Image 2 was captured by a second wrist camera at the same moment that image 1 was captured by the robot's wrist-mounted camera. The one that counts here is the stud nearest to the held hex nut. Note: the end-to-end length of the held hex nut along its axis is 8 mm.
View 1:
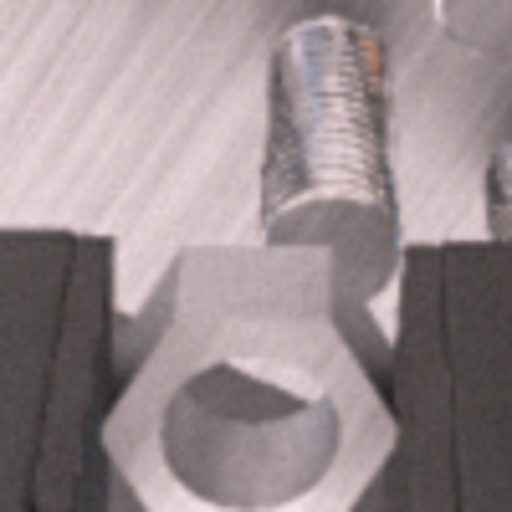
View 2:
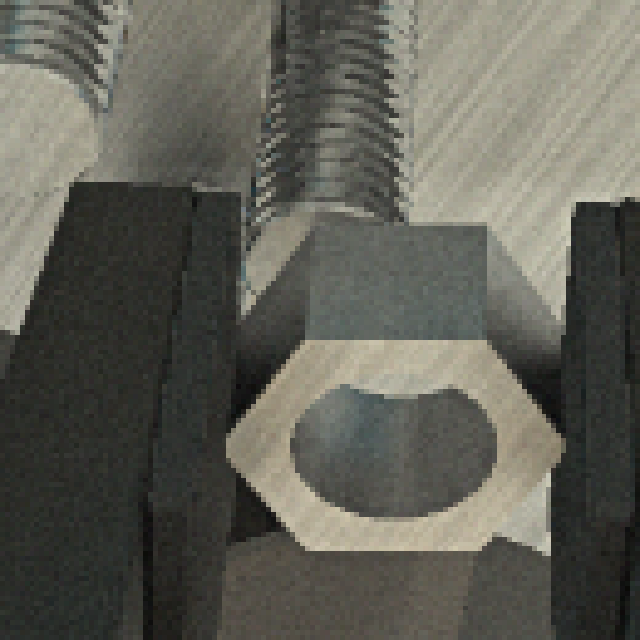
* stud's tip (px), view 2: (323, 269)
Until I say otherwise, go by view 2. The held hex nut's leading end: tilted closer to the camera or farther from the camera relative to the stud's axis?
closer
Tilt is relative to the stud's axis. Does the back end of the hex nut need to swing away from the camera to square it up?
No
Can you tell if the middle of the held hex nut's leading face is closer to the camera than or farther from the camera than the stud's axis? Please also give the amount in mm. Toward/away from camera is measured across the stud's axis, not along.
closer, 2.7 mm
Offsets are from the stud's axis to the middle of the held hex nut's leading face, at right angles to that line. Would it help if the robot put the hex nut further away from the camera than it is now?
Yes
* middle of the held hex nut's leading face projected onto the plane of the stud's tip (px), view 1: (258, 285)
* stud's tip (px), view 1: (329, 254)
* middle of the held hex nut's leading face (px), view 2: (401, 326)
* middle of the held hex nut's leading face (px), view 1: (254, 351)
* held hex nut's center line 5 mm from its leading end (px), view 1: (252, 399)
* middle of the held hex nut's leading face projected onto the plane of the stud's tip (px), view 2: (405, 237)
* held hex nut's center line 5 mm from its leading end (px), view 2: (397, 396)
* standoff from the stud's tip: 7.1 mm
